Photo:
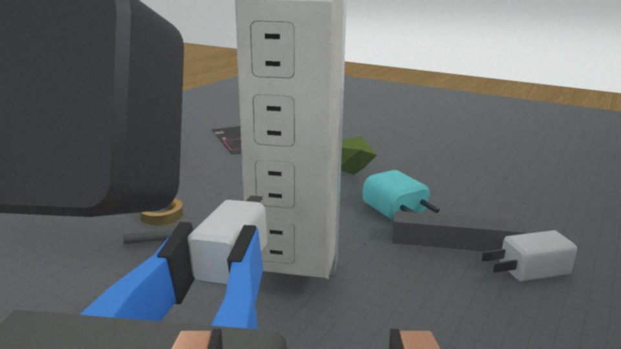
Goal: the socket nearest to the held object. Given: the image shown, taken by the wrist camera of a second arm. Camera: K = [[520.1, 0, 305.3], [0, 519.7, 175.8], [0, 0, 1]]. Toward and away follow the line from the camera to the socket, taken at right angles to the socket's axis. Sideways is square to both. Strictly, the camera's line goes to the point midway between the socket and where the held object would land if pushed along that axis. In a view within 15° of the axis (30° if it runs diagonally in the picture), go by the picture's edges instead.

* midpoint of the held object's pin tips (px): [257, 208]
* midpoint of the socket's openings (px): [275, 184]
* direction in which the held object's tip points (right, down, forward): [0.27, -0.35, 0.90]
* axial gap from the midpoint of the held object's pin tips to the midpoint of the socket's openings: 1.73 cm
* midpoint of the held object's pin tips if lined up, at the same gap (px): [266, 198]
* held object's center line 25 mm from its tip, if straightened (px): [243, 232]
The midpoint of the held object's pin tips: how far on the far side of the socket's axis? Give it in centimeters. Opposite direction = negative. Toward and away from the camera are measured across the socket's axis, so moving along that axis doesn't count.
0.76
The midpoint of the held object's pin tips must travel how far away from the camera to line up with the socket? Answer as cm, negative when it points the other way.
-0.76
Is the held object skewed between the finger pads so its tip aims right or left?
right
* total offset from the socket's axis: 0.77 cm
